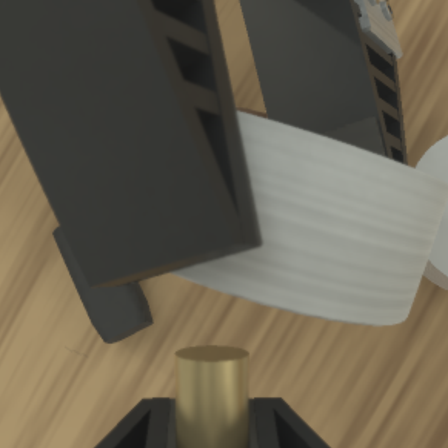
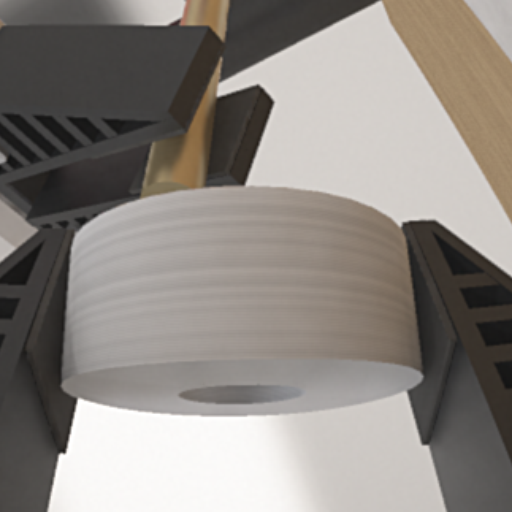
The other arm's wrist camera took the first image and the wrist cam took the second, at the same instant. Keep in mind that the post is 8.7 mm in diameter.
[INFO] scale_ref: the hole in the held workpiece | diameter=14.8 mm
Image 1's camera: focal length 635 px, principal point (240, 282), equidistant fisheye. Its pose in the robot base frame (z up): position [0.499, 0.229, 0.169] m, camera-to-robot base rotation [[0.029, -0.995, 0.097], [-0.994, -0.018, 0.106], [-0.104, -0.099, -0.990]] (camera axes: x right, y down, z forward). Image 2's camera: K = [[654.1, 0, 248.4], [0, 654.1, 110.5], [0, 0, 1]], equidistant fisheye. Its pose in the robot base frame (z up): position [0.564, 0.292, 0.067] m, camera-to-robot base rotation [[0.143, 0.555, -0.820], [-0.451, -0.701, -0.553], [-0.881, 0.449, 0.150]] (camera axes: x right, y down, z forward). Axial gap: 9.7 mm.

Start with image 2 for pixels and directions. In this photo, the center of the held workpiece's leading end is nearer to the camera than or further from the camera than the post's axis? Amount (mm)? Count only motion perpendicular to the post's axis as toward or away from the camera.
1.9 mm nearer

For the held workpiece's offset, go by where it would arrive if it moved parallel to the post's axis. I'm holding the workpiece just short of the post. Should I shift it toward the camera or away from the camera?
I should shift it away from the camera.

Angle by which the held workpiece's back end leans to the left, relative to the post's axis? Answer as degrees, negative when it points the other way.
-6.0

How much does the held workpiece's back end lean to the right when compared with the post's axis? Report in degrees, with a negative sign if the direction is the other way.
6.0

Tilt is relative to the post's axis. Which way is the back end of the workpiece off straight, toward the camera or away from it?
Away from the camera, by 16.2°.

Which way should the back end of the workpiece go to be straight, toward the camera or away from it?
Toward the camera, by 16.2°.
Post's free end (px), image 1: (212, 353)
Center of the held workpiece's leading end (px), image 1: (252, 264)
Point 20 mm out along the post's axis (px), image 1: (212, 180)
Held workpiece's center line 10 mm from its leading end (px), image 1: (275, 189)
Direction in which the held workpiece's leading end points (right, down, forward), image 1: [-0.29, 0.94, 0.20]
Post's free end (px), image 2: (171, 203)
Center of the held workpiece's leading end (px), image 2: (239, 260)
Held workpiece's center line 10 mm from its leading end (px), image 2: (240, 337)
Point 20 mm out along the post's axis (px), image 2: (151, 328)
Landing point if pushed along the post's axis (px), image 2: (242, 202)
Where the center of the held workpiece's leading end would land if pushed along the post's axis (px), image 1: (251, 339)

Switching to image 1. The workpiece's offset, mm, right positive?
4.8 mm
